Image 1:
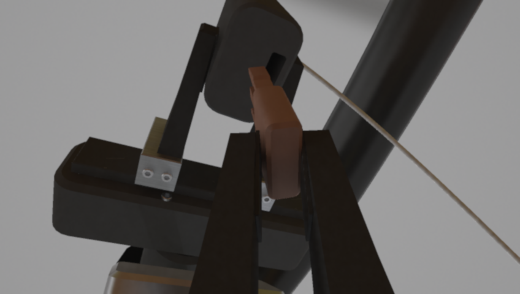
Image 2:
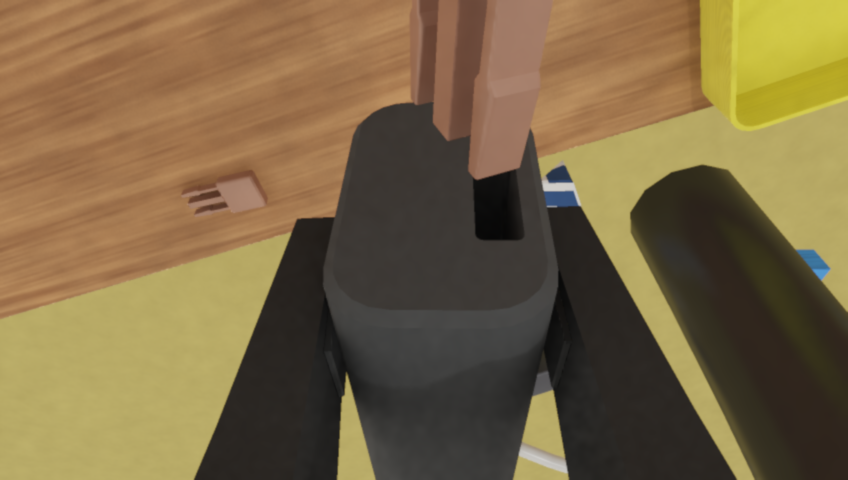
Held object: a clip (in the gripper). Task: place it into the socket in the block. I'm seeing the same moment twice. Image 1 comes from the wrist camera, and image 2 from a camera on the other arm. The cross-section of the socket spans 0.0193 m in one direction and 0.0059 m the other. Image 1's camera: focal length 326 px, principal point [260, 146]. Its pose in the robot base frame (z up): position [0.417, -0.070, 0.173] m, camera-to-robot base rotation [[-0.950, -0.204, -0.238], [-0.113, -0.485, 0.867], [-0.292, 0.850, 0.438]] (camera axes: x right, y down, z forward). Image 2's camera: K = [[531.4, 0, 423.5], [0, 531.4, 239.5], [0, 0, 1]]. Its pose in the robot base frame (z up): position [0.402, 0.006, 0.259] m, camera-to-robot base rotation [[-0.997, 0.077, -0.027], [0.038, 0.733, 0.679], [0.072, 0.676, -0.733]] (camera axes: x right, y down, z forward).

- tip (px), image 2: [461, 129]
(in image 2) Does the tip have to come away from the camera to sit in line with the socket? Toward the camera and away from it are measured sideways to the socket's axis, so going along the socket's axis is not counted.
yes
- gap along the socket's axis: 10.7 mm
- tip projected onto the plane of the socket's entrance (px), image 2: [460, 200]
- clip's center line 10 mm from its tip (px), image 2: [469, 46]
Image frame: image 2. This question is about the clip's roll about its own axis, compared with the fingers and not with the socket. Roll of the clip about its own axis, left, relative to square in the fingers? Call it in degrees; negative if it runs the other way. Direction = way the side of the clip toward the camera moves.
0.2
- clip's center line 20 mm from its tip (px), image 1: [267, 117]
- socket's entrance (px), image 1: [269, 78]
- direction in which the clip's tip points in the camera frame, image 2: [-0.03, 0.69, 0.72]
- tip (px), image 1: [257, 90]
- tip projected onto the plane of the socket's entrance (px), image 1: [255, 79]
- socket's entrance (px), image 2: [495, 187]
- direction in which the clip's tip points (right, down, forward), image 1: [-0.15, -0.55, 0.82]
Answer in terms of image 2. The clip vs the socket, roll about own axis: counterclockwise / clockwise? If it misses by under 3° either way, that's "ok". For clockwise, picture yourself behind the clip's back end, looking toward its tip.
counterclockwise
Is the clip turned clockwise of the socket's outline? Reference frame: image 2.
No.
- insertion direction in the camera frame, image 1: [-0.10, -0.53, 0.84]
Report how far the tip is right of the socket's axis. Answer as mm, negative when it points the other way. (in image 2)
-4.5
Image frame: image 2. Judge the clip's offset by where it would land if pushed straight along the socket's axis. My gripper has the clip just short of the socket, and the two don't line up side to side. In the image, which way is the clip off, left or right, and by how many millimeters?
Left, 4.5 mm
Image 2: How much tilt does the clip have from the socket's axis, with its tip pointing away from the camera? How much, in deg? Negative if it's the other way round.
0.0
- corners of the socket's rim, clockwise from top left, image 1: [272, 51], [287, 57], [265, 102], [252, 97]
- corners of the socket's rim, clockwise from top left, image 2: [471, 144], [512, 144], [525, 240], [475, 240]
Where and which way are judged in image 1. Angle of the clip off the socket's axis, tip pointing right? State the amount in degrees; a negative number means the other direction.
-2.7
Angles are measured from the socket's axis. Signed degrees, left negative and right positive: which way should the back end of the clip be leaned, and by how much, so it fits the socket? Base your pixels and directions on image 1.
-2.7°
